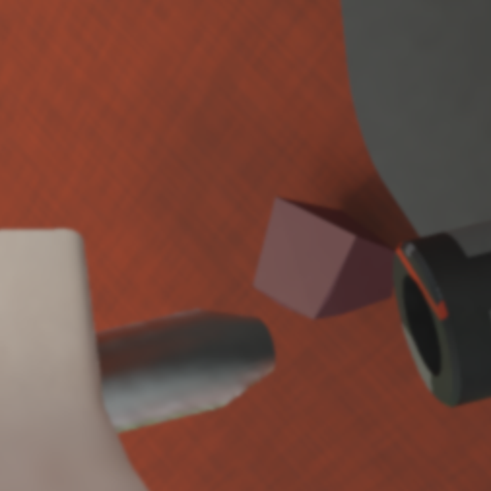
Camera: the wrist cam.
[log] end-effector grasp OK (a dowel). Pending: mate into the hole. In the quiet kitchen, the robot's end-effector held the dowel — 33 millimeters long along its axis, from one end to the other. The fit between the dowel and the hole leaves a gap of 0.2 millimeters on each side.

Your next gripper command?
Tilt the dowel's rear end 16.0 degrees further from the camera, pivoting on its tip. Move the dowel 1 mm toward the bottom of the picture and 1 mm further from the camera. Then push it straight in.
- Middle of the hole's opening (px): [421, 325]
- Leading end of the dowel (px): [261, 344]
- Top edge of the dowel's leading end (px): [254, 317]
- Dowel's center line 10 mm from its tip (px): [130, 376]
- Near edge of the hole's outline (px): [434, 322]
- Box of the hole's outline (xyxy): [402, 274, 441, 376]
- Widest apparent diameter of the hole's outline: 106 px
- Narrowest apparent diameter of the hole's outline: 26 px
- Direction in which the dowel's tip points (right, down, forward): [0.95, -0.18, 0.26]
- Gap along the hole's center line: 11 mm
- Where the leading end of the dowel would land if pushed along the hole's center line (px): [420, 305]
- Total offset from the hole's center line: 2 mm
